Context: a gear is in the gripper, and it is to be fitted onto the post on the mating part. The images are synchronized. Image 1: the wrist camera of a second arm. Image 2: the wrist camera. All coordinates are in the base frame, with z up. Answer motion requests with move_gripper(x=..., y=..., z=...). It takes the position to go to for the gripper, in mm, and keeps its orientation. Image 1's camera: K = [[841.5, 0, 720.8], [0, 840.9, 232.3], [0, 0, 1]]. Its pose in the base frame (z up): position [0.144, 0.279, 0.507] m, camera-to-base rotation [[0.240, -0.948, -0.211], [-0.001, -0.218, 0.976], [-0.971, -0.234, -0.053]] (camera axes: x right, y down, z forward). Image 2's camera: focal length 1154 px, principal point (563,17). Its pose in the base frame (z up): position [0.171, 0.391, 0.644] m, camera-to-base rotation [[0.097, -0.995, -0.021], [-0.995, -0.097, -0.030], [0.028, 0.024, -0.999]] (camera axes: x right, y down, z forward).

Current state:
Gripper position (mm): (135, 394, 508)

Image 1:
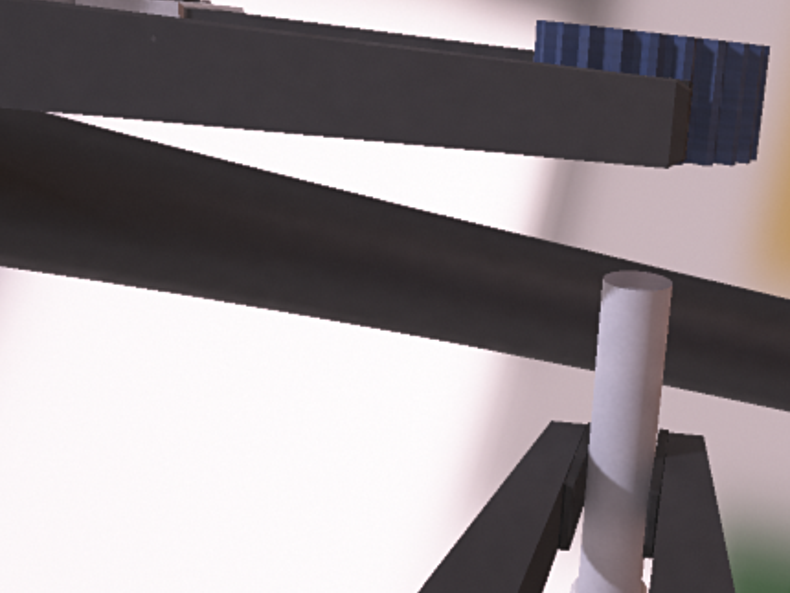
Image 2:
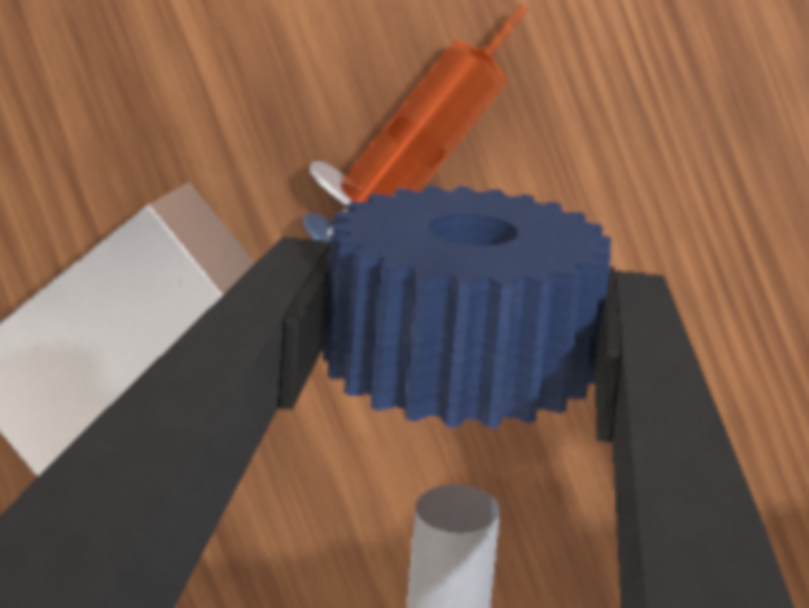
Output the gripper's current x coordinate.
135
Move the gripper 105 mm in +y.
move_gripper(x=135, y=499, z=508)
